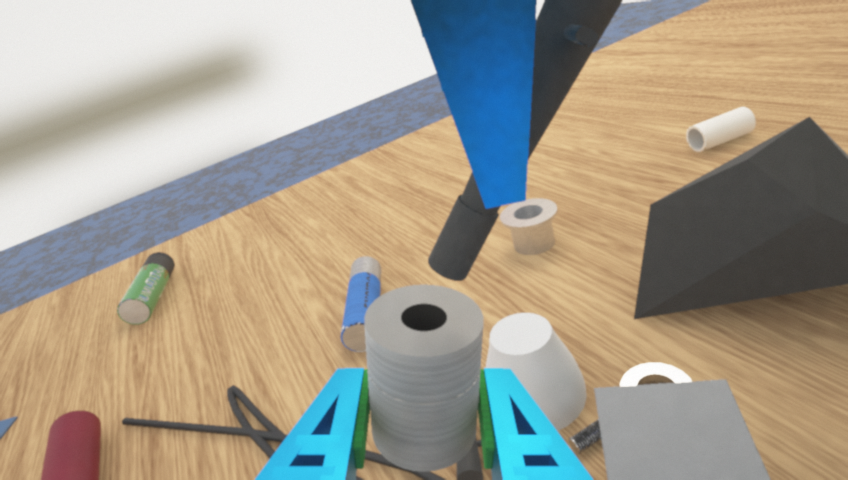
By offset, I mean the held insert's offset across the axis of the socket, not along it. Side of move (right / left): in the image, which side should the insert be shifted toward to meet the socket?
Left
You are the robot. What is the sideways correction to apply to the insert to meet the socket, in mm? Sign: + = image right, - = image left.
-3 mm
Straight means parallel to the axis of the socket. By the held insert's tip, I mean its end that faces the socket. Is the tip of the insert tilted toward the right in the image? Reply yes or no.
no
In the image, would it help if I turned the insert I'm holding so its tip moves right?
Yes
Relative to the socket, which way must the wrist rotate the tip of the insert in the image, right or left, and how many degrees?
Right, 23 degrees
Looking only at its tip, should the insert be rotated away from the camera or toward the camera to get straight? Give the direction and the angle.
Away from the camera, 4°
